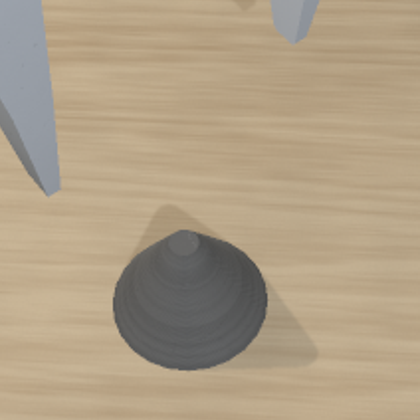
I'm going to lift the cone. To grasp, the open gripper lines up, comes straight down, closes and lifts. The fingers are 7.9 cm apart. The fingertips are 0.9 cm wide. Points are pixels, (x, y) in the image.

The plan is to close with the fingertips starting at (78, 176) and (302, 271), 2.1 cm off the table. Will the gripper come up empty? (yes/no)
yes
